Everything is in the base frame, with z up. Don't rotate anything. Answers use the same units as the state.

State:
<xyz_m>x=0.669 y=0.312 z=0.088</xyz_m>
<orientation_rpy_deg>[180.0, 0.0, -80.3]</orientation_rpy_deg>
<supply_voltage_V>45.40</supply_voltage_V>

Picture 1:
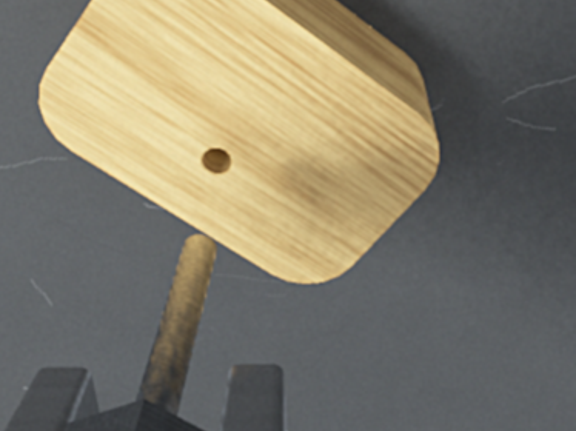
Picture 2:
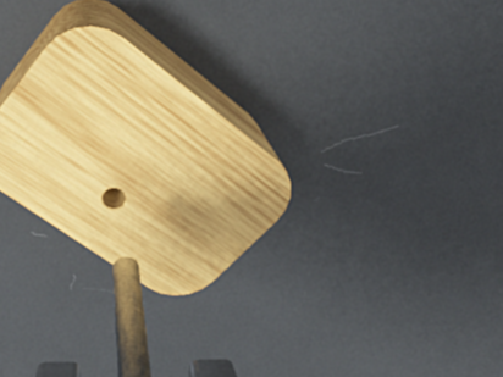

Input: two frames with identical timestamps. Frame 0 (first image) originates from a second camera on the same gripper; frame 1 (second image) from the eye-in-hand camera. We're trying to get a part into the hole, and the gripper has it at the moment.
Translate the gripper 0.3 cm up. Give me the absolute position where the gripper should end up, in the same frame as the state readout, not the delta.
x=0.669 y=0.312 z=0.091
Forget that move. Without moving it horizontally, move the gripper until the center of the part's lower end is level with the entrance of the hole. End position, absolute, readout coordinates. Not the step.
x=0.669 y=0.312 z=0.060
